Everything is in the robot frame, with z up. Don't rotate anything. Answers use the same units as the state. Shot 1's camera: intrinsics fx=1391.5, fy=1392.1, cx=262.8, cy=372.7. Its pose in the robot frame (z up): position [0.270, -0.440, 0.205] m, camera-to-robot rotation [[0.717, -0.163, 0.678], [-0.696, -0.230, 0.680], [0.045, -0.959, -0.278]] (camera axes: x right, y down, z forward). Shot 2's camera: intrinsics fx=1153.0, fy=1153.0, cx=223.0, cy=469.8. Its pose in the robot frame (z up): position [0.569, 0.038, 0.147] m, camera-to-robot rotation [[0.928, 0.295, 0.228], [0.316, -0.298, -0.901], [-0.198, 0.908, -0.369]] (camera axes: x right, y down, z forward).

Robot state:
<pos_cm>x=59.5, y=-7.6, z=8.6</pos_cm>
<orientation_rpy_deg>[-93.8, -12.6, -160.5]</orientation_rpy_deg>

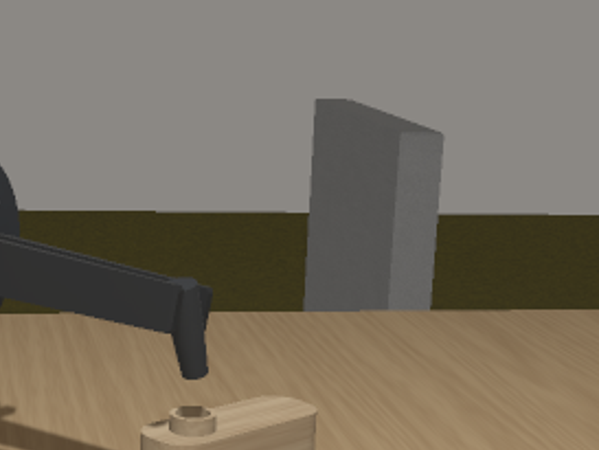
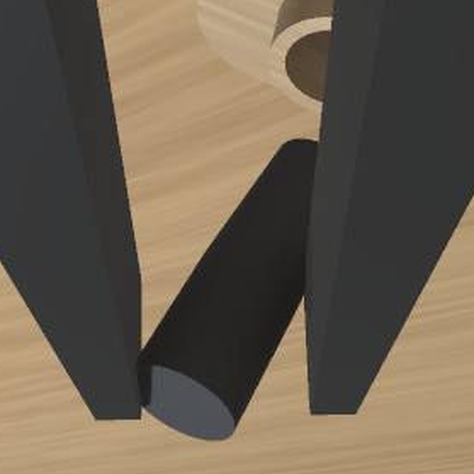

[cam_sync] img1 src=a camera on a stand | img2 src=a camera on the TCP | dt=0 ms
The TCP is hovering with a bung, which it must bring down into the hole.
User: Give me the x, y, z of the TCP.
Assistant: x=59.5, y=-7.6, z=8.6
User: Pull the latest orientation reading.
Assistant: [-93.8, -12.6, -160.5]
